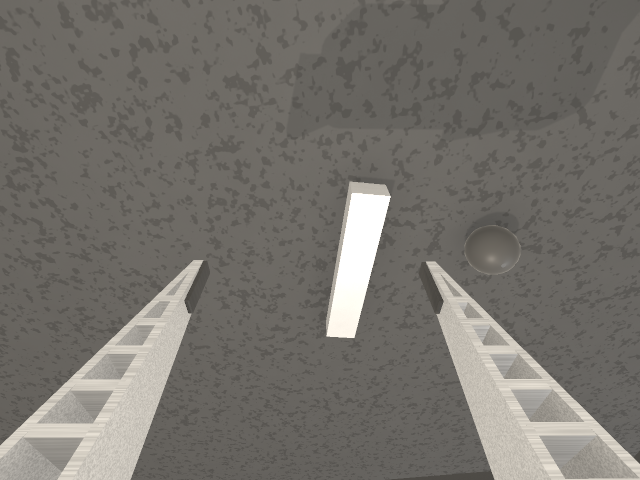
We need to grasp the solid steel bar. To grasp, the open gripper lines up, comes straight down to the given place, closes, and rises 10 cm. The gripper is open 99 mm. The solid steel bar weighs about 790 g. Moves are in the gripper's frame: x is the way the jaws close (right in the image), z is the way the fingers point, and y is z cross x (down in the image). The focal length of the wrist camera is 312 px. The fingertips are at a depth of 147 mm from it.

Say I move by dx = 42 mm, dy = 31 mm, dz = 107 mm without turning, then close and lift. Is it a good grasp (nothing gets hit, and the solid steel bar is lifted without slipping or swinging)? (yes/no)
no

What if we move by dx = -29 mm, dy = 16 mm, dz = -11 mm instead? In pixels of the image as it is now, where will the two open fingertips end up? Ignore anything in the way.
[146, 307] and [357, 308]

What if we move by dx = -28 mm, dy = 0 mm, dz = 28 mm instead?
[171, 233] and [354, 234]

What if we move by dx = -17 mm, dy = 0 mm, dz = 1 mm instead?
[172, 264] and [382, 265]

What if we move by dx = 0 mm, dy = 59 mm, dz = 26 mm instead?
[237, 312] and [391, 312]
